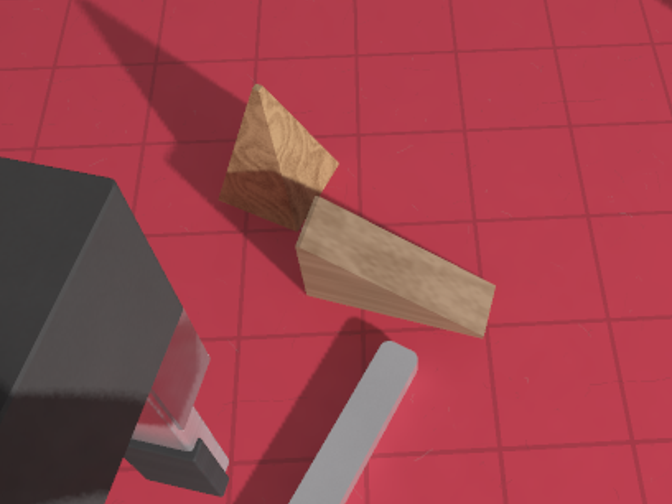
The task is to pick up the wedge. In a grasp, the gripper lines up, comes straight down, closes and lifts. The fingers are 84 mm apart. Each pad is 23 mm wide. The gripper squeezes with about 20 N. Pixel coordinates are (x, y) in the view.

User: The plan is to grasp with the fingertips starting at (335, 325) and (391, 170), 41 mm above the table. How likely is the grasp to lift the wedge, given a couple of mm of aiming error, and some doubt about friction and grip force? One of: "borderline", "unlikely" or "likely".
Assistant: borderline
